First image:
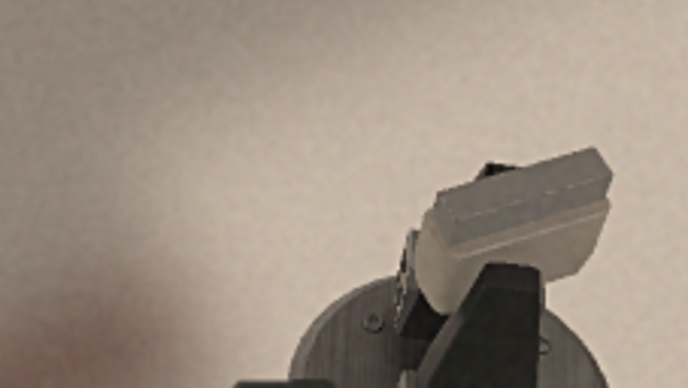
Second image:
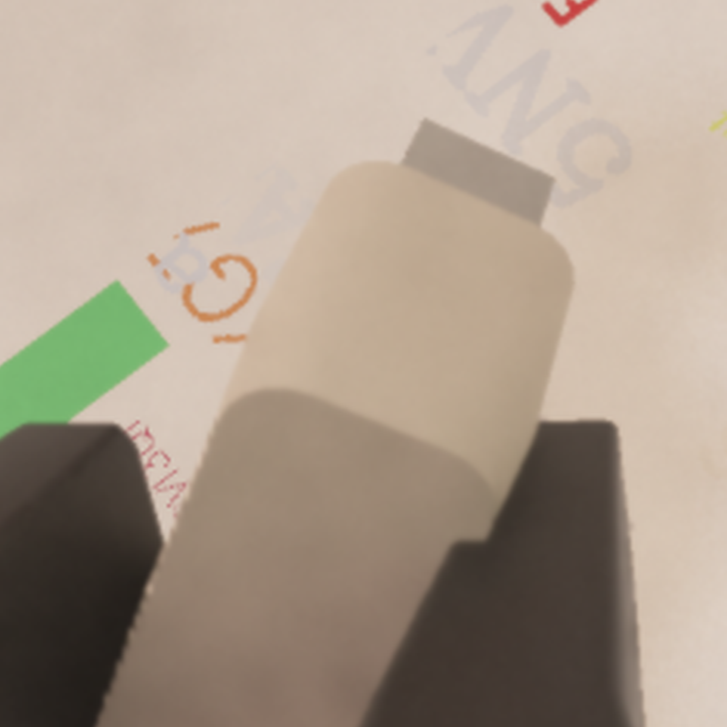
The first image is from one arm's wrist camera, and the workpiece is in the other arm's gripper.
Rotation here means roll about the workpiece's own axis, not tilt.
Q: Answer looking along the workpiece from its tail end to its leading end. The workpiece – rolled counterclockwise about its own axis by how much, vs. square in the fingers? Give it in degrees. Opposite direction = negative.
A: -29

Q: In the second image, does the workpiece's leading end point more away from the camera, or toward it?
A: away
